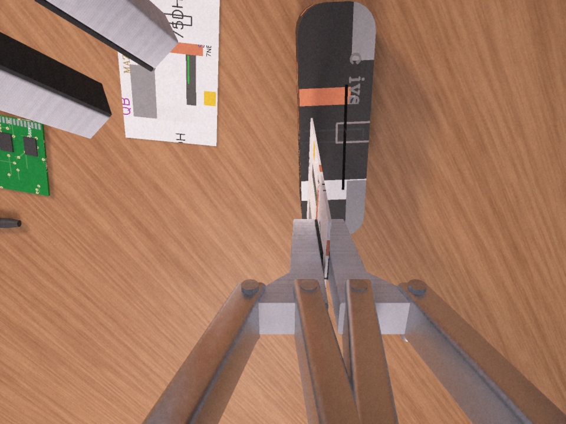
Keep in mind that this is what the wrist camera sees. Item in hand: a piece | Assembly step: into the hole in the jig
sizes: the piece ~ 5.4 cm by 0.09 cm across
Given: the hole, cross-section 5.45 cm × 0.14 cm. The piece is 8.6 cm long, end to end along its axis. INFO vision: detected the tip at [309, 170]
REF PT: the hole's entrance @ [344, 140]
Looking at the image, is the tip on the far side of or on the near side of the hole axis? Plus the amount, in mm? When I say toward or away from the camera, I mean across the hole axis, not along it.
Far side, 6 mm

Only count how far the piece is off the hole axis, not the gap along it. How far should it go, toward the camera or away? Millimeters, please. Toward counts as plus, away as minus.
+6 mm

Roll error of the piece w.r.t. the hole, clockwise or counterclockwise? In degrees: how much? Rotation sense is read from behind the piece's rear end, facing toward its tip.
Clockwise, 2°

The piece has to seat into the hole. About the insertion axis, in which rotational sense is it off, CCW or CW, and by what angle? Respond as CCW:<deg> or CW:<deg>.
CW:2

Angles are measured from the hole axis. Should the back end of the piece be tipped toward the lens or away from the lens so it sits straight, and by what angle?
Toward the lens, 4°

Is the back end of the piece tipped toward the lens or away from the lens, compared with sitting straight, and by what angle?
Away from the lens, 4°

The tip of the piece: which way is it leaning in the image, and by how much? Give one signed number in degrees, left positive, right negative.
-2°

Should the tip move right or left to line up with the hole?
Right

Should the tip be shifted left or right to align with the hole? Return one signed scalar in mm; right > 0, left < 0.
21
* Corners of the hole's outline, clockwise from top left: [345, 86], [348, 86], [344, 188], [341, 188]
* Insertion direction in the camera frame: [0.00, -0.47, 0.88]
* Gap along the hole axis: 8 mm
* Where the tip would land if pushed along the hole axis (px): [308, 164]
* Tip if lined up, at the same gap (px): [347, 145]
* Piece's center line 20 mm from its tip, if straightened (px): [312, 187]
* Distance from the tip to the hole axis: 22 mm
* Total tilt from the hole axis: 4°
